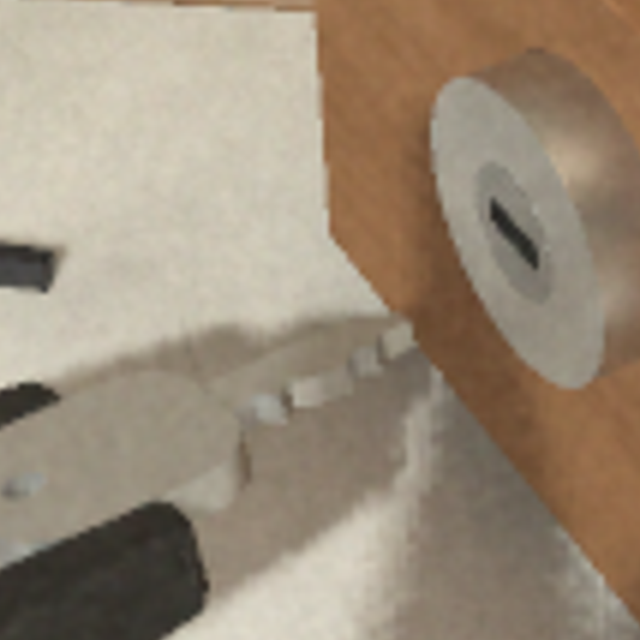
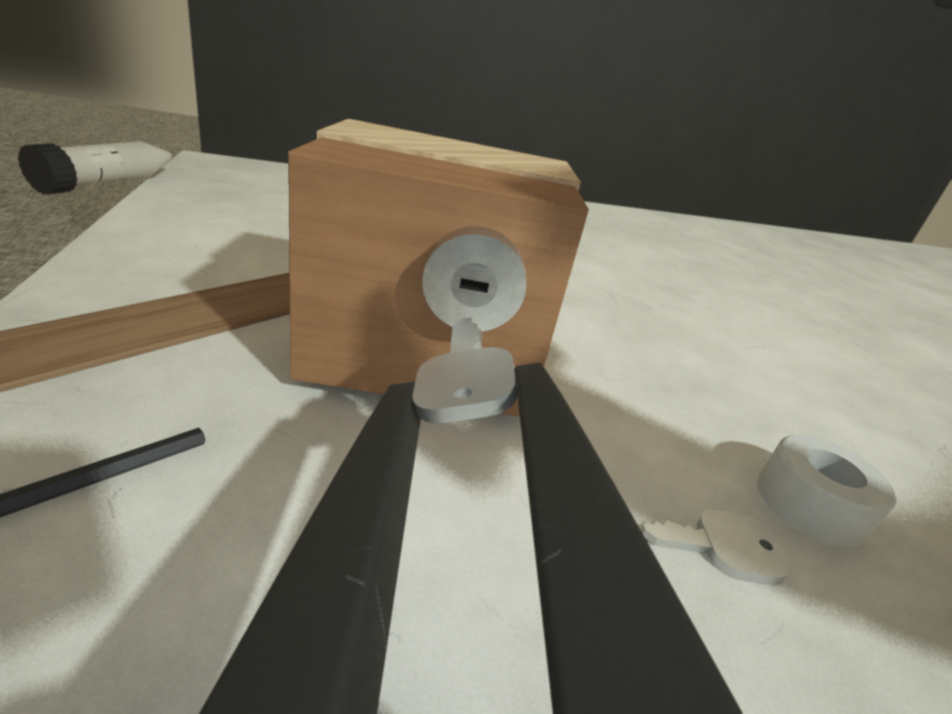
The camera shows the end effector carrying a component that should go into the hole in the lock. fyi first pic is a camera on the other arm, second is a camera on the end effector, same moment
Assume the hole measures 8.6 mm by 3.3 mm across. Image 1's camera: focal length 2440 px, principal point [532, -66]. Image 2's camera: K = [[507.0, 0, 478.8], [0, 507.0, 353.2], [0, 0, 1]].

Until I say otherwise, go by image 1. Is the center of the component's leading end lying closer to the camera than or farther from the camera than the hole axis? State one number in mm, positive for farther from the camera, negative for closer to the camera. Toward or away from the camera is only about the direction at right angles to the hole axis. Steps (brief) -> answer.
Image 1: tip at [406, 328], hole at [513, 233]
Image 2: tip at [468, 322], hole at [474, 285]
Let g be the gap along the axis, d the offset away from image 1's camera, and s the offset downward in image 1
s ≈ 4.1 mm
In image 1 it looks 12.6 mm out along the axis: 0.93 g + 0.38 d = 12.6
In image 2 it looks -0.7 mm across the axis (right is positive): -0.72 d + 0.7 s = -0.7
Solving: g = 11.5 mm, d = 5.0 mm
Answer: 5.0
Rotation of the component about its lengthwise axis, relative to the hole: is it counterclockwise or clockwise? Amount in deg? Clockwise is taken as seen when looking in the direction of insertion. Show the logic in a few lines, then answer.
Across its tip, its midline runs from [403, 315] to [409, 341]
Matched to the hole, that would run from [406, 318] to [406, 339]
So it's rolled about 20° counterclockwise
Answer: counterclockwise, 20°
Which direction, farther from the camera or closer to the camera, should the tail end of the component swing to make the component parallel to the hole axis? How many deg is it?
farther, 1°
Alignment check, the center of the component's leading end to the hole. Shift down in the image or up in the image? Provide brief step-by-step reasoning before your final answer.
Tip at [406, 328], hole at [513, 233]
Gap along the axis ≈ 11.6 mm
Pushed straight in, it lands at [513, 282]
Its miss has a component of 44.5 px down in the image
Scale that way ≈ 10.74 px/mm
Offset = 44.5 / 10.74 = 4.1 mm
Answer: up
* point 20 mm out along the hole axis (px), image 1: [322, 314]
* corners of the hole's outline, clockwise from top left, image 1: [489, 193], [538, 247], [538, 274], [490, 219]
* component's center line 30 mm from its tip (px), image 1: [111, 466]
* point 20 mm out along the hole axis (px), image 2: [471, 314]
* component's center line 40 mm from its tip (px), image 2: [464, 406]
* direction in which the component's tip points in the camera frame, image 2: [0.00, -0.50, 0.87]
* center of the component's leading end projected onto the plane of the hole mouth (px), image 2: [470, 305]
